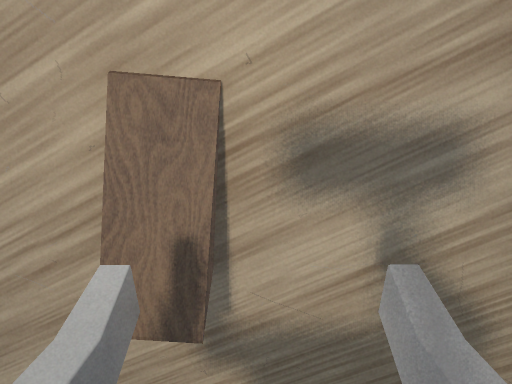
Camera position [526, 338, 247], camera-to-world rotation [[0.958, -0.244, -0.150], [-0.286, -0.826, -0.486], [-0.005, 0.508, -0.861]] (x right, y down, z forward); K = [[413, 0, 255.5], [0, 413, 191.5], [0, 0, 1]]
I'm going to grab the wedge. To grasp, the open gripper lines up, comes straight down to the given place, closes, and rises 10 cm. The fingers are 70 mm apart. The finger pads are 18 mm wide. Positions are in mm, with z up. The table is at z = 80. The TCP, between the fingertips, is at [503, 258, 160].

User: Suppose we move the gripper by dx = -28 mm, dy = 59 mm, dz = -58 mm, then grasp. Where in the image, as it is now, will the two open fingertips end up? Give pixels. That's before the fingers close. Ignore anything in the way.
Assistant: [31, 66] and [234, 65]

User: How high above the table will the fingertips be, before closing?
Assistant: 23 mm

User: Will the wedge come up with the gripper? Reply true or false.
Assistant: false

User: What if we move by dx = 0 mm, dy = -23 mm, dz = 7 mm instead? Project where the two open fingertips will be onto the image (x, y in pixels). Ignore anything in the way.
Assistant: [162, 359] and [399, 360]

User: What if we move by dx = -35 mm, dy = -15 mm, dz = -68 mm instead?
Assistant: [118, 222] and [272, 222]

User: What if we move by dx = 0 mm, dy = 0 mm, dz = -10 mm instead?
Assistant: [143, 267] and [374, 267]

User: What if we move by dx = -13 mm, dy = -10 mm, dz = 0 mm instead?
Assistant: [111, 322] and [345, 322]

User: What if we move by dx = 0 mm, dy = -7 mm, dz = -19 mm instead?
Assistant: [159, 265] and [371, 265]

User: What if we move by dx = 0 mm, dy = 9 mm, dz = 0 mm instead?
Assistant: [121, 266] and [378, 266]

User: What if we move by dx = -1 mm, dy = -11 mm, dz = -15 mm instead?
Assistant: [158, 281] and [371, 281]
